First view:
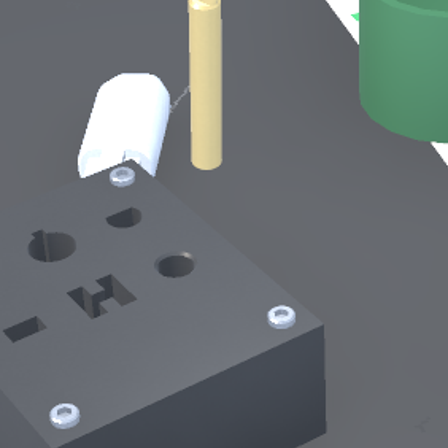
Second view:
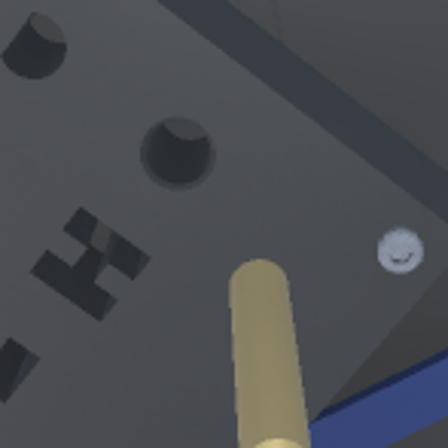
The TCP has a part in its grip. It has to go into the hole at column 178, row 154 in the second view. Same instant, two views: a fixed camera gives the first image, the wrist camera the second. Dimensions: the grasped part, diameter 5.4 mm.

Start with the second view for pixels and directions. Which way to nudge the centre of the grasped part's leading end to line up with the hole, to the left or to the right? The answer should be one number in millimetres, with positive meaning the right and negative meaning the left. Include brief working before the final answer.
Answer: Leading end at [258, 284], hole at [178, 154]
Gap along the axis ≈ 27.8 mm
Pushed straight in, it lands at [265, 194]
Its miss has a component of 92.6 px to the right
Scale that way ≈ 9.19 px/mm
Offset = 92.6 / 9.19 = 10.1 mm
=> -10.1
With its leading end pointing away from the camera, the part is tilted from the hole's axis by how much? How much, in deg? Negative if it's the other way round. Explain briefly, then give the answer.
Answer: If it were straight, the part would be seen about 21° from end-on
It's seen about 24° from end-on
Its back end leans 24 - 21 = 3° further from the camera, so its leading end points nearer to the camera
=> -3
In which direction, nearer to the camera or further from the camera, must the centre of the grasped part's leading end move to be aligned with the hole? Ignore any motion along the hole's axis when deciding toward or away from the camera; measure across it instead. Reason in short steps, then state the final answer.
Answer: The second view: leading end at [258, 284], hole at [178, 154]
The first view: leading end at [206, 162], hole at [175, 264]
Let g be the gap along the axis, d the offset away from the second view's camera, and s the offset to the right in the second view
s ≈ 10.1 mm
In the second view it looks 9.6 mm out along the axis: 0.28 g + 0.95 d - 0.1 s = 9.6
In the first view it looks 17.5 mm out along the axis: 0.8 g - 0.51 d - 0.32 s = 17.5
Solving: g = 27.8 mm, d = 3.0 mm
=> nearer
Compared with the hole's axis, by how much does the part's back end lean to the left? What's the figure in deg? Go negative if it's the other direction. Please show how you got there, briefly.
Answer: Leading end at [258, 284]
20 mm back along its center line: [268, 384]
If it were straight, that would be at [252, 371]
The difference has a component of 18.6 px to the right
At about 12.38 px/mm, that's 18.6 / 12.38 = 1.5 mm
Its back end leans asin(1.5 / 20) = 4° that way, so its leading end points to the left
=> -4
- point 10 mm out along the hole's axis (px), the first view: [172, 221]
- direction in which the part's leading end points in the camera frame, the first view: [0.03, 0.75, 0.66]
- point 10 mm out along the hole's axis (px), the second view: [170, 181]
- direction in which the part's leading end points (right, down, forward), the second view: [-0.07, -0.39, 0.92]
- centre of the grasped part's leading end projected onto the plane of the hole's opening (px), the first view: [214, 286]
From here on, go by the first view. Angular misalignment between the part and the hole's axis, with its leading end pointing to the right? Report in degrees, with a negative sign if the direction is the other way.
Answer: -2
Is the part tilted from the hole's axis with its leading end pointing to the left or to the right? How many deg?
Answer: 2° left
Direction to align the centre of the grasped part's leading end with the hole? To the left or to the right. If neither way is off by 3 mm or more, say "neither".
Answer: left
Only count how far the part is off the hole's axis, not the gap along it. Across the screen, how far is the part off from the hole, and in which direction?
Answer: 7.0 mm to the right
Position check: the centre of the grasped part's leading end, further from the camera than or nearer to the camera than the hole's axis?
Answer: nearer
